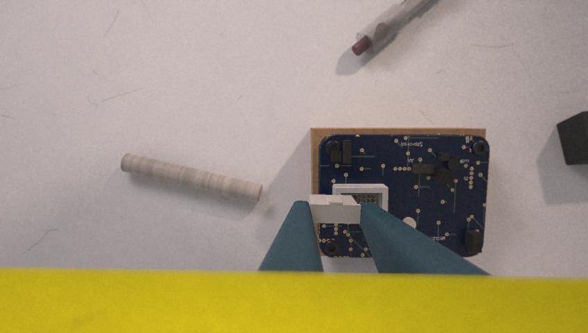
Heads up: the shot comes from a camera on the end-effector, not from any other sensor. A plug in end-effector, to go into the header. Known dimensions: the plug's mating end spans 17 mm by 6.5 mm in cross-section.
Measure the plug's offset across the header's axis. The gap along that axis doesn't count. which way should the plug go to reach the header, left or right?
right

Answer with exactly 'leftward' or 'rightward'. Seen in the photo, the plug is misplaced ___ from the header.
leftward
